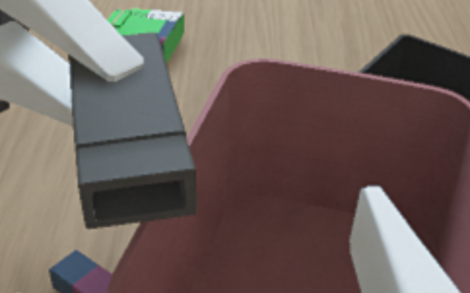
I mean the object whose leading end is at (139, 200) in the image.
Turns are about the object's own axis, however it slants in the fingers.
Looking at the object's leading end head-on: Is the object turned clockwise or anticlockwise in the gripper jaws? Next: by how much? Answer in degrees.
5.7 degrees anticlockwise
